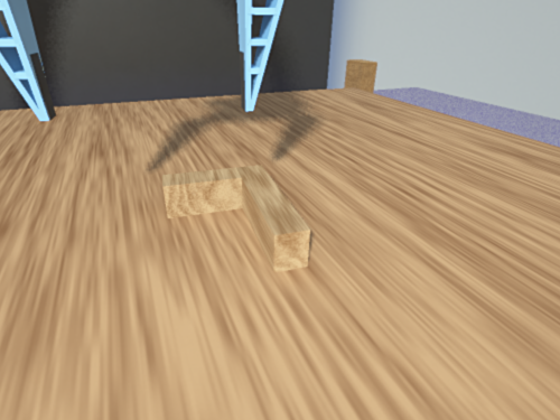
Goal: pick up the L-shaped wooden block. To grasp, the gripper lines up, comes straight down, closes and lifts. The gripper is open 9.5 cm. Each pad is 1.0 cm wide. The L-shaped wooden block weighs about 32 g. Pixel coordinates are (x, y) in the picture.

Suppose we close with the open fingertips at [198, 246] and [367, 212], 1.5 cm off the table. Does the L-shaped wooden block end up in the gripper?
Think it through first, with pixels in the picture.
Way in: clear.
The fingers overlap it by 0.7 cm from their tips.
Width at the pads: 1.7 cm
Once gripped, the pads press on it head-on.
Weight: about 32 g
Center of mass: [242, 203], 4.4 cm horizontally from the middle of where it's gripped
The pads can hold that.
Answer: Yes.
